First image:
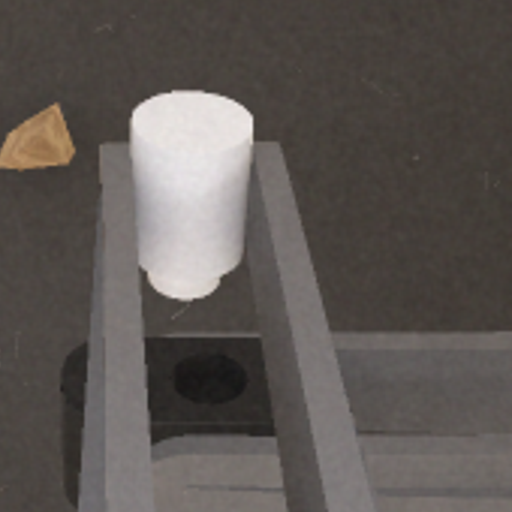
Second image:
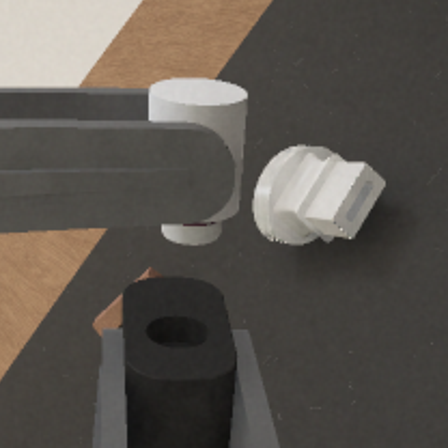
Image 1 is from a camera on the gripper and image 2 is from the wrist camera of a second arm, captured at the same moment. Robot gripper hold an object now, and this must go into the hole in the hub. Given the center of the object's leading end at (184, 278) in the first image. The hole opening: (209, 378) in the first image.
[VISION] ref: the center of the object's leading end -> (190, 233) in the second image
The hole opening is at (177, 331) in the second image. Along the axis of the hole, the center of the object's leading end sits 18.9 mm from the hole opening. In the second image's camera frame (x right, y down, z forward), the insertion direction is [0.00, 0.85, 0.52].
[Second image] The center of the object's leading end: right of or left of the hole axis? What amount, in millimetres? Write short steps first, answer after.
Tip at (190, 233), hole at (177, 331)
Gap along the axis ≈ 18.9 mm
Pushed straight in, it lands at (186, 319)
Its miss has a component of 8.1 px right
Scale that way ≈ 5.06 px/mm
Offset = 8.1 / 5.06 = 1.6 mm
Final answer: right, 1.6 mm

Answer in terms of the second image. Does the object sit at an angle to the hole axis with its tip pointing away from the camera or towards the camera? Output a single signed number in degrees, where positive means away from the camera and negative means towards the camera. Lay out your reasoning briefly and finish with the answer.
If it were straight, the object would be seen about 66° from end-on
It's seen about 66° from end-on
Its back end leans 66 - 66 = 0°
Final answer: 0

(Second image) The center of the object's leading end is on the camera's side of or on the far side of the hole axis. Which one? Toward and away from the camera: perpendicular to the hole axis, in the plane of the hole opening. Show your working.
The second image: tip at (190, 233), hole at (177, 331)
The first image: tip at (184, 278), hole at (209, 378)
Let g be the gap along the axis, d the offset away from the second image's camera, and s the offset to the right in the second image
s ≈ 1.6 mm
In the second image it looks 18.9 mm out along the axis: 0.87 g + 0.5 d = 18.9
In the first image it looks -4.9 mm across the axis (right is positive): -1.0 d + 0.01 s = -4.9
Solving: g = 18.9 mm, d = 4.9 mm
Final answer: far side
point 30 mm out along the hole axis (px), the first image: (219, 227)
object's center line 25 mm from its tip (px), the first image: (191, 139)
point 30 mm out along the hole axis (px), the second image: (184, 188)
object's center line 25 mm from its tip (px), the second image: (197, 107)
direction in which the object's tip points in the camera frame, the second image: [-0.01, 0.85, 0.53]
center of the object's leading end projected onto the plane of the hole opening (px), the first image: (179, 369)
